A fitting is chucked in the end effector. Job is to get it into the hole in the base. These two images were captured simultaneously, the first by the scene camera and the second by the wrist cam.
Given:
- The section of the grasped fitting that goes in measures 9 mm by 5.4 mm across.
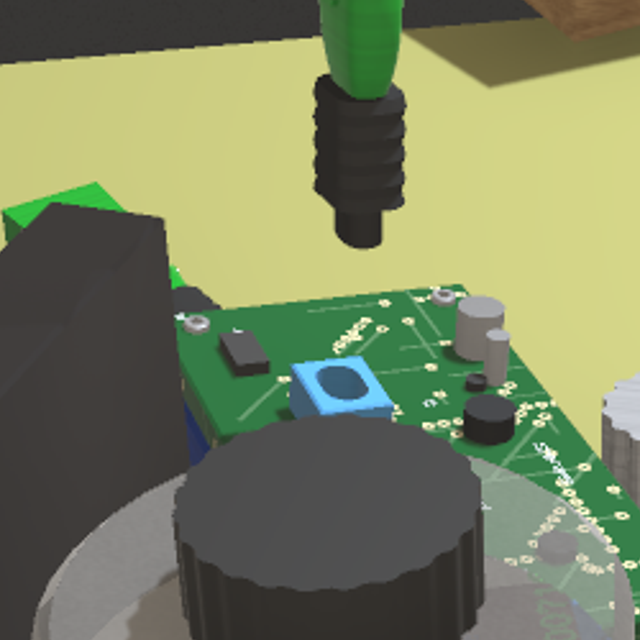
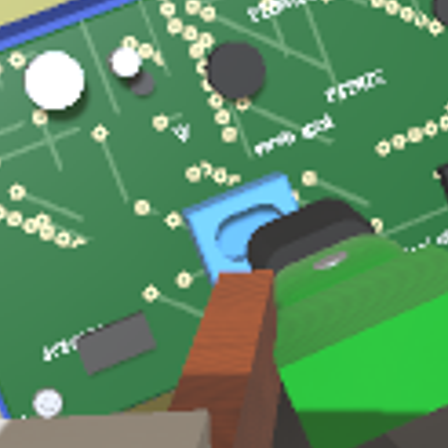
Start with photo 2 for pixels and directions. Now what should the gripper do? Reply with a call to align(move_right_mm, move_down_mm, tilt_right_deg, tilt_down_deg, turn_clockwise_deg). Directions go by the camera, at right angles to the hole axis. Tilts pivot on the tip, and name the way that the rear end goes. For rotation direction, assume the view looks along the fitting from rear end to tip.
align(-1.9, 1.1, 4, -3, 2)
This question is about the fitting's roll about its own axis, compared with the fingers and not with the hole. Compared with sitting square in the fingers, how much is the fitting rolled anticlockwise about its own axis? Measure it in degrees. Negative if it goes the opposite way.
20.3
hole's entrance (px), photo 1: [341, 382]
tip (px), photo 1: [358, 237]
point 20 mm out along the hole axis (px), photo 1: [348, 261]
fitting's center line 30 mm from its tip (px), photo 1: [360, 31]
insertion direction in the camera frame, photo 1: [-0.10, 0.86, 0.50]
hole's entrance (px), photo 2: [251, 232]
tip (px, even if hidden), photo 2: [301, 243]
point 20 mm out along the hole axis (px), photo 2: [278, 248]
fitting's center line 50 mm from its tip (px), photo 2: [368, 323]
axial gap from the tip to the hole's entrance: 2.47 cm
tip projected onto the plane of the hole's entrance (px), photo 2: [265, 224]
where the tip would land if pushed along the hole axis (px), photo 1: [349, 389]
